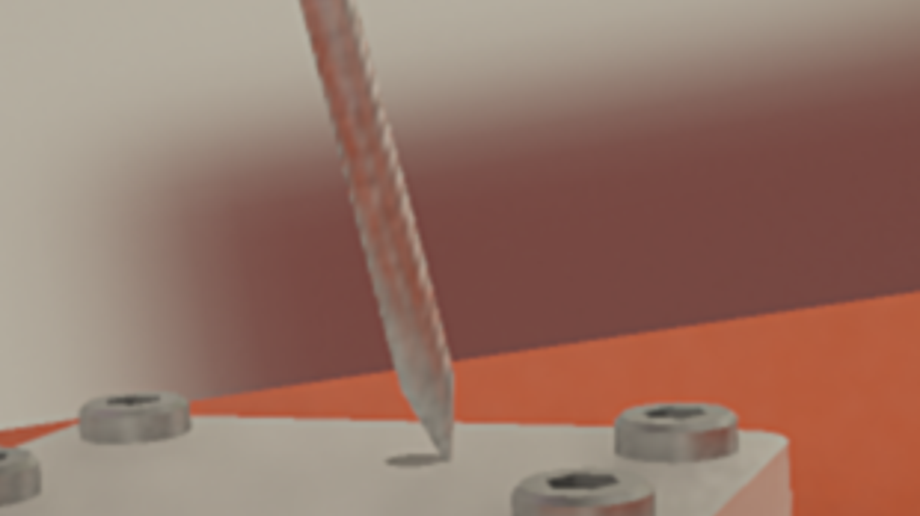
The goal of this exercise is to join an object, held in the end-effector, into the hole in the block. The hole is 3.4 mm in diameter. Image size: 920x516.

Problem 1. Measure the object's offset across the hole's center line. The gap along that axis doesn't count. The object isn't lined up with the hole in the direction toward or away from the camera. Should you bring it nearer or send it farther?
Farther
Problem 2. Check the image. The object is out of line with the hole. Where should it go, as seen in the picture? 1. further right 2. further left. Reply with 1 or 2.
2
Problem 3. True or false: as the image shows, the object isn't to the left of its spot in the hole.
True
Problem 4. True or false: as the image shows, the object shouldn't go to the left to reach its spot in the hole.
False
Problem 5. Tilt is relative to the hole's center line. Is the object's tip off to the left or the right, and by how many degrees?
The right, 11°
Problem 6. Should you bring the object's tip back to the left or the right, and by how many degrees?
The left, 11°
